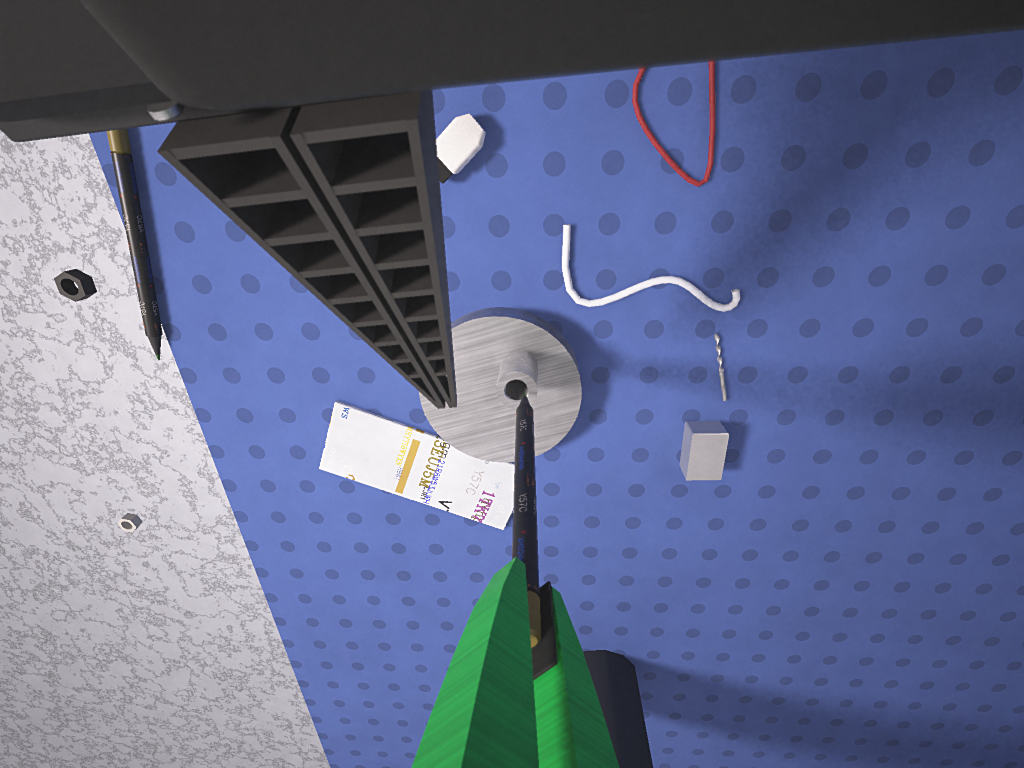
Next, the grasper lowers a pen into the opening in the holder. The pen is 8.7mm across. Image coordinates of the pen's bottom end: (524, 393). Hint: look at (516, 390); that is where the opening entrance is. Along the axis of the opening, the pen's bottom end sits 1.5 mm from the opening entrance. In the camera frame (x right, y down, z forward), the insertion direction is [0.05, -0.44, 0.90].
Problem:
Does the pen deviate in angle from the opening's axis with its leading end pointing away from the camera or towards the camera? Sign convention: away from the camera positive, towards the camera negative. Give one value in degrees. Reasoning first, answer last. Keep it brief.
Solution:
If it were straight, the pen would be seen about 27° from end-on
It's seen about 30° from end-on
Its rear end leans 30 - 27 = 3° away from the camera, so its leading end points towards the camera
Answer: -3
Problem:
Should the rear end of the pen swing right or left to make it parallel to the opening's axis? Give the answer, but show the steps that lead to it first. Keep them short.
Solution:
Leading end at (524, 393)
50 mm back along its center line: (524, 450)
If it were straight, that would be at (520, 445)
The difference has a component of 5.3 px right
At about 2.29 px/mm, that's 5.3 / 2.29 = 2.3 mm
Its rear end leans asin(2.3 / 50) = 3° that way, so its leading end points left
Answer: left
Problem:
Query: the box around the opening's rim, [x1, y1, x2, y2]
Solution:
[505, 380, 528, 400]
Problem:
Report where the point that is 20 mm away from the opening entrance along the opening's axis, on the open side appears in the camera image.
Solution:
(514, 408)
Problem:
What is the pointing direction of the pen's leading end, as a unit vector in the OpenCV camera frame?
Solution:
[0.01, -0.48, 0.88]
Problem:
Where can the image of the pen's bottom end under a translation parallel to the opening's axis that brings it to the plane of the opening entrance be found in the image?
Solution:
(524, 391)
